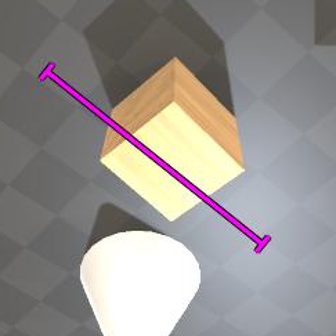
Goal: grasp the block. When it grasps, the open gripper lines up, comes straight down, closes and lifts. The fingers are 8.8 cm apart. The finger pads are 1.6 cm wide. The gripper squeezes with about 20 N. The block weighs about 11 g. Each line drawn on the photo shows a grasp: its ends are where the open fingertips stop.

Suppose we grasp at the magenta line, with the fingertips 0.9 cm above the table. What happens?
It's held firmly, and lifts cleanly.
